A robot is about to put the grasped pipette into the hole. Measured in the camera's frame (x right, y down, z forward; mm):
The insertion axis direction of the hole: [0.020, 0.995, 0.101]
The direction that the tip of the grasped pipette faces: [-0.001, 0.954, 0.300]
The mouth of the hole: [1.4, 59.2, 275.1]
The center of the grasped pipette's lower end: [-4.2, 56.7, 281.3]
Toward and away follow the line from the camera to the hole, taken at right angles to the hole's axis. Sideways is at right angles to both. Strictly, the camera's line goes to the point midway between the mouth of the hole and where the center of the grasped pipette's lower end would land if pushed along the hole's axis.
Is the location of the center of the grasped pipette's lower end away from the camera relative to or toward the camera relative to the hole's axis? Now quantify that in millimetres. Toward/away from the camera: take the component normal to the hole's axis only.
6.5 mm away
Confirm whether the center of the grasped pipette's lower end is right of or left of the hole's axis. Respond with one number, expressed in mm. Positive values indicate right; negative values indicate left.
-5.5
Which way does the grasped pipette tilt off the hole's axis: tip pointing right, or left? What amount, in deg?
1° left
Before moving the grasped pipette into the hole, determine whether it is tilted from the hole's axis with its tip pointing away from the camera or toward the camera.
away
